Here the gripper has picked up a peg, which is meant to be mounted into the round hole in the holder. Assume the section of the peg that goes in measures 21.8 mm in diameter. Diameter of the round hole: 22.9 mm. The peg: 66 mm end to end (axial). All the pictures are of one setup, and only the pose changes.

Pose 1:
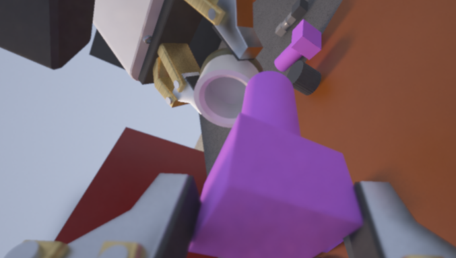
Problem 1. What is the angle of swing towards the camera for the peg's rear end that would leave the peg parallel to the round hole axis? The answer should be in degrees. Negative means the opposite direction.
0
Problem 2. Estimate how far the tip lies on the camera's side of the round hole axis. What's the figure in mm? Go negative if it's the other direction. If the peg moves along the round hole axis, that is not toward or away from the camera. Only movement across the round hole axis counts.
9
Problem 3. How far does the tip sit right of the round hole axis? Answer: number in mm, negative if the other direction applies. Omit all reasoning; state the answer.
18
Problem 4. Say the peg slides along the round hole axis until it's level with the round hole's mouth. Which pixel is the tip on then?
(269, 91)
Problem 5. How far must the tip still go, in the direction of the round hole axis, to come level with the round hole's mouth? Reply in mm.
2 mm

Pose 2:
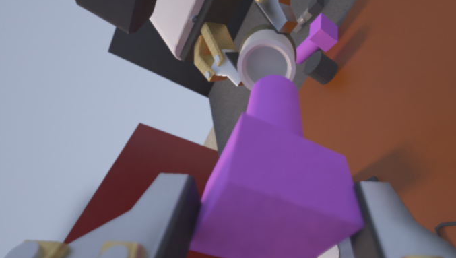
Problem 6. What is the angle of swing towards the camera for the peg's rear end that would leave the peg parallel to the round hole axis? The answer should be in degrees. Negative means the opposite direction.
-1
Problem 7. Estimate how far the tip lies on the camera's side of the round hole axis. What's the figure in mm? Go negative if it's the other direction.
-1
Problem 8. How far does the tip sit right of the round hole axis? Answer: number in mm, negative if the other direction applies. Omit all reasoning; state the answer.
5
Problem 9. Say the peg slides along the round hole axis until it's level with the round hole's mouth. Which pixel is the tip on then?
(275, 72)
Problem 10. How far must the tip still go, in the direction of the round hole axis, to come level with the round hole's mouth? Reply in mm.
27 mm

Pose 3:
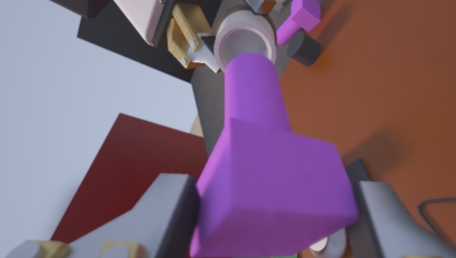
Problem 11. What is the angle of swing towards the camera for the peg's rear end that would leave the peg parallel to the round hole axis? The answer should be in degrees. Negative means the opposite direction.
5
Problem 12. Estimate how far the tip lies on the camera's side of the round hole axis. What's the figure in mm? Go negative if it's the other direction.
3
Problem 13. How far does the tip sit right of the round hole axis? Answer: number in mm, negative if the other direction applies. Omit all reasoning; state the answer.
3
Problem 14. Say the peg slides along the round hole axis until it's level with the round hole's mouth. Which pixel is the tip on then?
(252, 50)
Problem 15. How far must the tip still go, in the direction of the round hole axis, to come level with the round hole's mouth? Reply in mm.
26 mm

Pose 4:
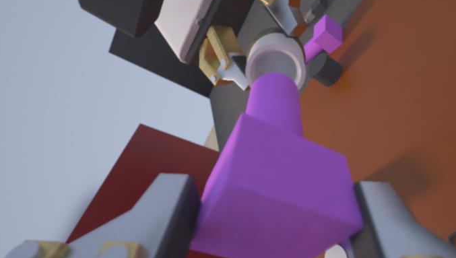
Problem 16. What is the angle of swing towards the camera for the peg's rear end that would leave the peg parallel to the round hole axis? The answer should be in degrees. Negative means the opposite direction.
0
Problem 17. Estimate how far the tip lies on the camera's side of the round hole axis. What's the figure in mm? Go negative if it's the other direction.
0
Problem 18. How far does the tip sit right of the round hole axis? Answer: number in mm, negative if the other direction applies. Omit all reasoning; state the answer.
0
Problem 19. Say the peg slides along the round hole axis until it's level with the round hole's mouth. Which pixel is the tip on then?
(275, 74)
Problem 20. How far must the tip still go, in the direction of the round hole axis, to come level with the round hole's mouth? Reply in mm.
22 mm

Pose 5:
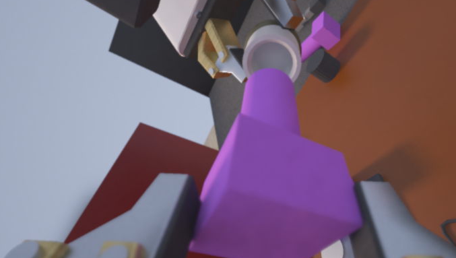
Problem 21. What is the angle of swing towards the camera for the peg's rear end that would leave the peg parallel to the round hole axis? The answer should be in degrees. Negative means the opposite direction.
2
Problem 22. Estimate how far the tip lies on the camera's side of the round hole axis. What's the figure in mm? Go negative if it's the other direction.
0
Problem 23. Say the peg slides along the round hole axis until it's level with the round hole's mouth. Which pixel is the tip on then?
(271, 66)
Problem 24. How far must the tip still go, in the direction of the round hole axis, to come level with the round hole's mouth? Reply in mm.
28 mm
